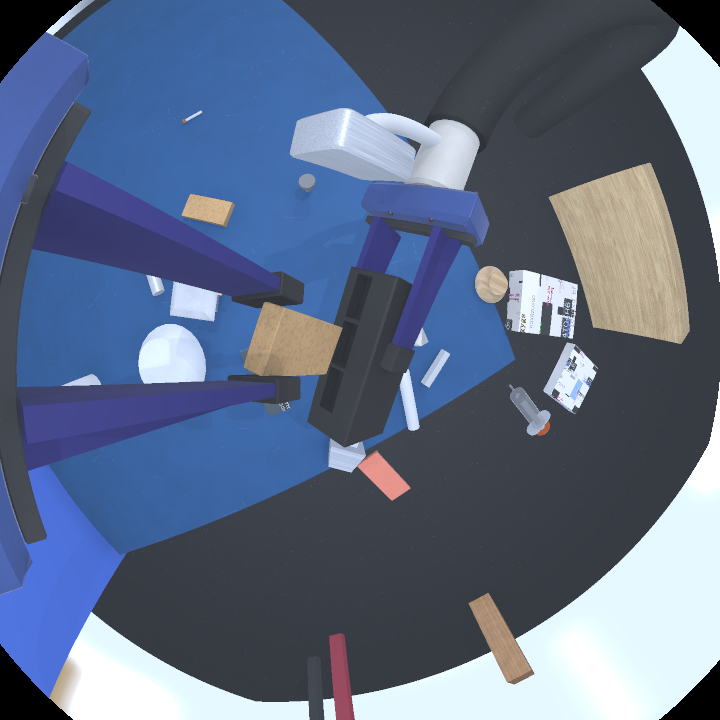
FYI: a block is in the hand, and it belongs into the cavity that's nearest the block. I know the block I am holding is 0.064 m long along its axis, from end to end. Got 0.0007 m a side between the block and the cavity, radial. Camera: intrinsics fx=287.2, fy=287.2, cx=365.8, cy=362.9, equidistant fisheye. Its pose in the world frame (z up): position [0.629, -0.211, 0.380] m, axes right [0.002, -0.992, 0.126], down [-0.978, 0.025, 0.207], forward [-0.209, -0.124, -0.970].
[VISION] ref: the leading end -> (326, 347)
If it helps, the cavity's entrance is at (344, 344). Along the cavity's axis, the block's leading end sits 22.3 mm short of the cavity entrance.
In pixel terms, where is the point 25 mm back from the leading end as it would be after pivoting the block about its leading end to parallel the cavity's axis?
(295, 346)
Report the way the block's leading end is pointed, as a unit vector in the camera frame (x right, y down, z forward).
[0.28, 0.01, 0.96]
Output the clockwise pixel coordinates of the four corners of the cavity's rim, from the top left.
(344, 320), (358, 325), (344, 369), (331, 362)
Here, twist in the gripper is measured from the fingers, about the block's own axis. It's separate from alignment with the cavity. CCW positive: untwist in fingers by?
+20°
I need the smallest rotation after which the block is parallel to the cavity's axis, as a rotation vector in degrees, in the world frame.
[-17, 0, 4]
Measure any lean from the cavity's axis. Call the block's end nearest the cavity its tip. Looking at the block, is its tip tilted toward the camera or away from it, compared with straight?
away
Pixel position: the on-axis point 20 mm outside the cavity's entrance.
(324, 342)
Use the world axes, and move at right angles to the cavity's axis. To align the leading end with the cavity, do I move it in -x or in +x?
+x
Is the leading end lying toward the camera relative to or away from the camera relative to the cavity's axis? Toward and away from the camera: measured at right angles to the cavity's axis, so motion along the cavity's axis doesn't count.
Toward
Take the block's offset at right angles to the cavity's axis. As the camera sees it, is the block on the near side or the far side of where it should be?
the near side
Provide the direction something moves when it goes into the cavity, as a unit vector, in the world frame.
[-0.17, -0.66, -0.73]
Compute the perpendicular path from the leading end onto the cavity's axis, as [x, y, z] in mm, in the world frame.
[2.9, 2.8, -3.2]
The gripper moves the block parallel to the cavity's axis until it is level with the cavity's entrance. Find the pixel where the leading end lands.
(348, 349)
